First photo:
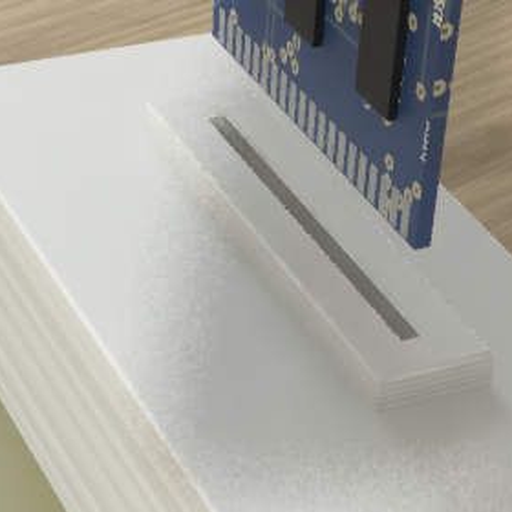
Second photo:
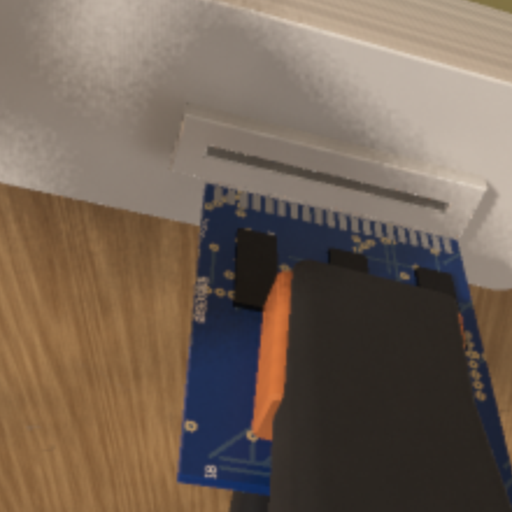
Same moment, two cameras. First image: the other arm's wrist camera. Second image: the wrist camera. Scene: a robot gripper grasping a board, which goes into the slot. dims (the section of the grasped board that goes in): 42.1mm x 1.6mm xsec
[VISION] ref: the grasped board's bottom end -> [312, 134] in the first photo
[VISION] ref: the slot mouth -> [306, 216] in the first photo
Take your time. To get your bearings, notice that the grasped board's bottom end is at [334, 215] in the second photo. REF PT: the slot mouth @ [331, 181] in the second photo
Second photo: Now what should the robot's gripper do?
It's lined up and straight, so push it straight in.
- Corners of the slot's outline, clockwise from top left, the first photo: [207, 115], [224, 112], [421, 333], [402, 338]
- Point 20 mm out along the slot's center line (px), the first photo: [321, 22]
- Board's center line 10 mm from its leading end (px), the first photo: [320, 35]
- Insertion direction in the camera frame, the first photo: [-0.07, 0.75, 0.65]
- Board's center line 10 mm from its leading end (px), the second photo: [338, 258]
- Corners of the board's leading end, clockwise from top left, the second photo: [207, 182], [456, 238], [452, 245], [204, 190]
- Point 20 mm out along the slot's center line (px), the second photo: [338, 263]
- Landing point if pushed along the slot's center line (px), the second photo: [332, 181]
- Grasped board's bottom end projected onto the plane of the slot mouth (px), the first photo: [306, 215]

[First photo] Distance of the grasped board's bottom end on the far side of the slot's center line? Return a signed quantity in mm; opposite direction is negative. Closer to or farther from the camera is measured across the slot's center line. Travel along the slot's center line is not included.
0.0

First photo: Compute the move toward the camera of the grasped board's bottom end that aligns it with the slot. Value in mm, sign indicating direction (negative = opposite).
0.0
